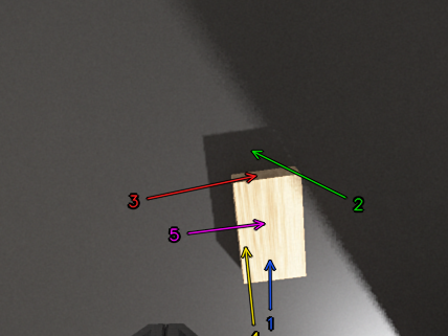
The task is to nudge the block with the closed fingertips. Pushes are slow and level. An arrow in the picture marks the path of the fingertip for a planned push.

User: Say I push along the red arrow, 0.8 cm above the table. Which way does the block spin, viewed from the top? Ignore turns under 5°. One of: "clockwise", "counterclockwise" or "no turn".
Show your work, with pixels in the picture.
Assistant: The push goes from (147, 198) to (255, 176).
In the picture, it goes mostly right.
The center of mass is at (268, 225).
The push's line passes above the center of mass.
Pushing right, above the center of mass, turns it clockwise.
Answer: clockwise
